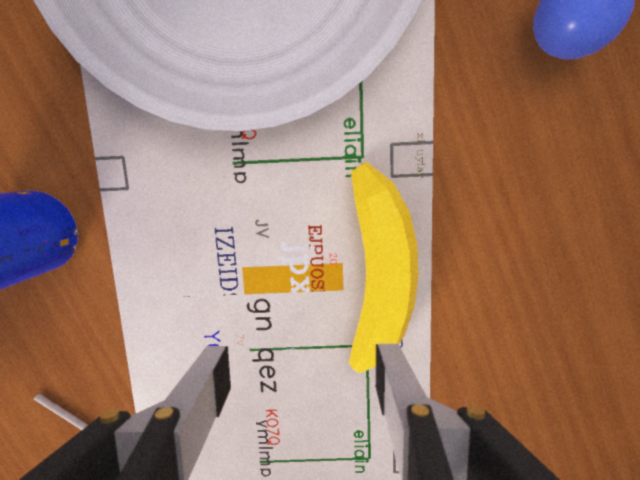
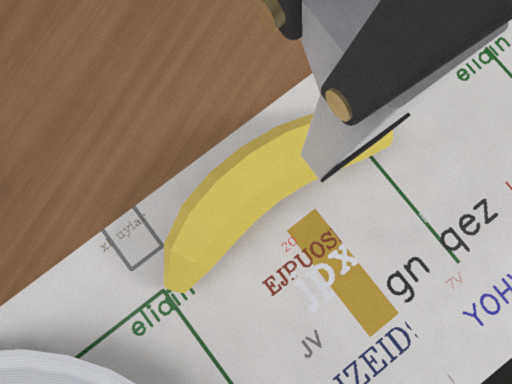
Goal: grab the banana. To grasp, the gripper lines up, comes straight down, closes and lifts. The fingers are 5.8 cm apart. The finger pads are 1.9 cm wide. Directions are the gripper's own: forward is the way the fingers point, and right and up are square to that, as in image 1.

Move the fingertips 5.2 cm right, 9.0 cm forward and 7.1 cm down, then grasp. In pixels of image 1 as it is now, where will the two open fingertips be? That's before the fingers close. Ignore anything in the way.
(346, 390) and (433, 389)

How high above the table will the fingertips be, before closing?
1.6 cm

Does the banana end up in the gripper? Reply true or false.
false

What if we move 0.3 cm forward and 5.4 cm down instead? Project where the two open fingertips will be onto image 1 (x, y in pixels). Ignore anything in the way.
(240, 476) and (373, 475)

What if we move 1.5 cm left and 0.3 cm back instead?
(189, 372) and (337, 370)
